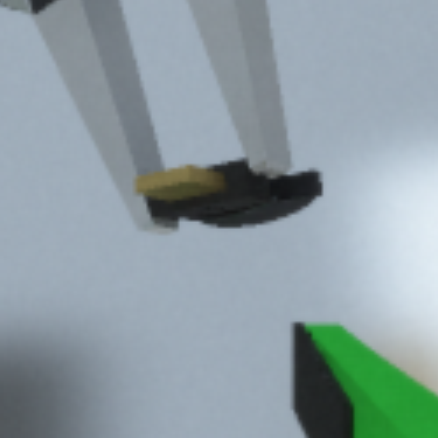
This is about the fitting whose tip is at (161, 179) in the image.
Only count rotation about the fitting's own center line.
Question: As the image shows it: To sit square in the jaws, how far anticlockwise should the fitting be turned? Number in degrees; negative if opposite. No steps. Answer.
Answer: 15
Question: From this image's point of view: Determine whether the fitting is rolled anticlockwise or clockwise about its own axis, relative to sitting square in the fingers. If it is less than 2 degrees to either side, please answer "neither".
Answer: Clockwise
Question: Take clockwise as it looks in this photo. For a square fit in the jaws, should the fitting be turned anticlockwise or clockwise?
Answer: Anticlockwise
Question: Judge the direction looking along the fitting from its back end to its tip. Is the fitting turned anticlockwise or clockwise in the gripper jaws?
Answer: Anticlockwise
